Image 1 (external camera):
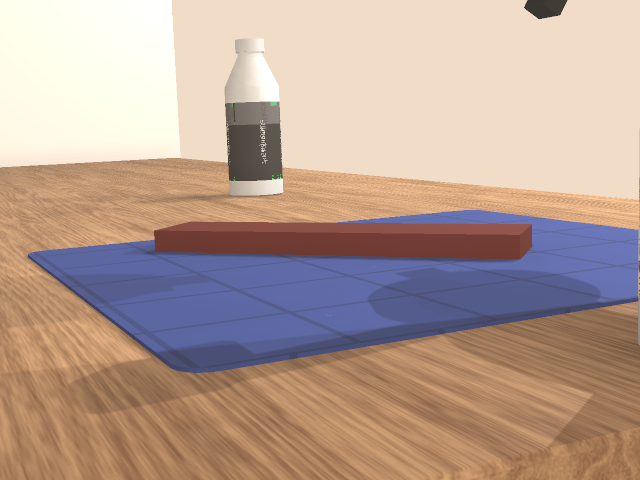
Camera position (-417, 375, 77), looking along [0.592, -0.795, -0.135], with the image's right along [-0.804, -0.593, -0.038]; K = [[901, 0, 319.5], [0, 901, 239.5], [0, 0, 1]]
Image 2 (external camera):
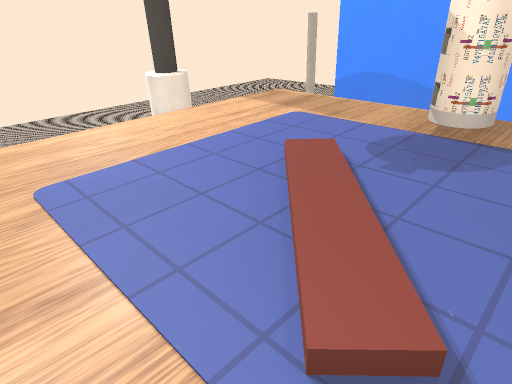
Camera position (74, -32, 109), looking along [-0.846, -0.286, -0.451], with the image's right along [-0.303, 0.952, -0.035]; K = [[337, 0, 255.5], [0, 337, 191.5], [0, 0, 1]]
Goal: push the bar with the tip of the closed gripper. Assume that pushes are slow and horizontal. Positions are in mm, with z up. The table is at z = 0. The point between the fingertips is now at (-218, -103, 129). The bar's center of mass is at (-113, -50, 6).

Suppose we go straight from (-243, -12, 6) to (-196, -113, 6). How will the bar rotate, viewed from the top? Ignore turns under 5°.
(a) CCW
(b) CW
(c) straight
a
